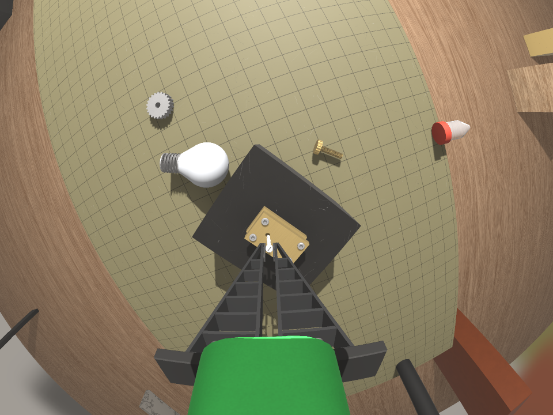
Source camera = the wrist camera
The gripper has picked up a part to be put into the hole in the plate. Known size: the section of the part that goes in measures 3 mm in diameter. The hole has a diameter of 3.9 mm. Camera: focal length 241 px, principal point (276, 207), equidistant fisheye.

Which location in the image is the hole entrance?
(267, 235)
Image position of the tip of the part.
(268, 236)
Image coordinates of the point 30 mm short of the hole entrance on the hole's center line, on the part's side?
(267, 250)
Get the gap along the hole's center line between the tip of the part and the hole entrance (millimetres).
2.7 mm
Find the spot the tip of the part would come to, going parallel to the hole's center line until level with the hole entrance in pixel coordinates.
(268, 235)
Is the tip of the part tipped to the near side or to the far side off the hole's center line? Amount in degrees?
near side, 0.7°
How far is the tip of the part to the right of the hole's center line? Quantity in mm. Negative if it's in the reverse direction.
+0.6
